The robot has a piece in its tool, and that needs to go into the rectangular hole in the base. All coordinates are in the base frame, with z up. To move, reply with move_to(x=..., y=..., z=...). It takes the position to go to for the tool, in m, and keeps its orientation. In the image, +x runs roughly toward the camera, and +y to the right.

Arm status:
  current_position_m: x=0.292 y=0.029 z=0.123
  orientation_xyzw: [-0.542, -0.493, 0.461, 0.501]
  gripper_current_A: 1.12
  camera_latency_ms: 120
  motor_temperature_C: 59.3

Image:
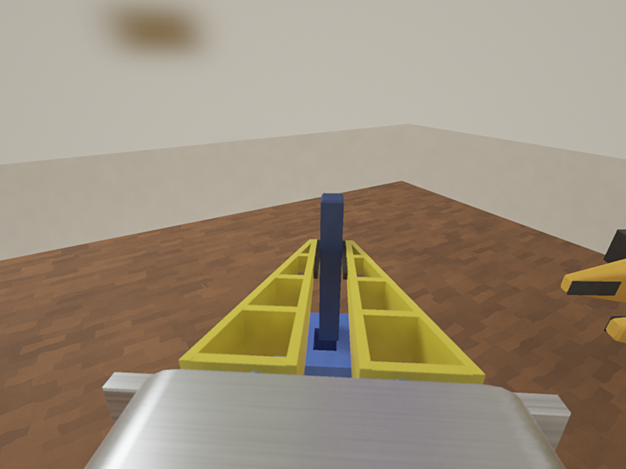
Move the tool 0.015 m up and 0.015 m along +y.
move_to(x=0.292, y=0.044, z=0.138)
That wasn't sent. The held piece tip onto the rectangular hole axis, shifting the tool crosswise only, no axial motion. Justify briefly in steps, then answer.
Now at x=0.292 y=0.029 z=0.123
Move by x=0.004 y=-0.002 z=0.000
x: 0.292 + 0.004 = 0.296
y: 0.029 - 0.002 = 0.027
z: 0.123 + 0.000 = 0.123
Final answer: move_to(x=0.296, y=0.027, z=0.123)
